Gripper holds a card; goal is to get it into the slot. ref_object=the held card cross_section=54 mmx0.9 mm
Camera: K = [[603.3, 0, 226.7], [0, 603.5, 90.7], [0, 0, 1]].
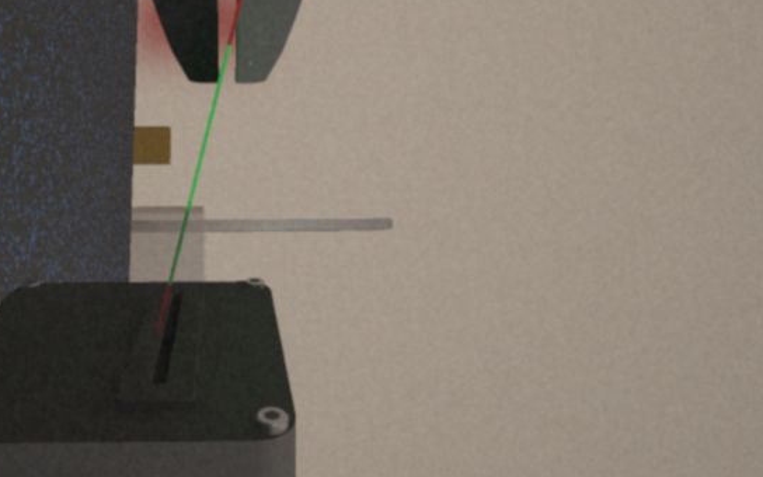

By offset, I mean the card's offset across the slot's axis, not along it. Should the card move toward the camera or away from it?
away
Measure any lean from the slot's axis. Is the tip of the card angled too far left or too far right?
Too far left
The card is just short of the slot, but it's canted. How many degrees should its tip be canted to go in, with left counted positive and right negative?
-14°
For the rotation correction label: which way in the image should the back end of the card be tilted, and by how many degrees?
Left, 14°
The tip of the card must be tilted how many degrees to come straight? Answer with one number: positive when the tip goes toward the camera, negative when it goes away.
+6°
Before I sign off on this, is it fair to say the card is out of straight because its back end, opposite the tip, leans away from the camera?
No
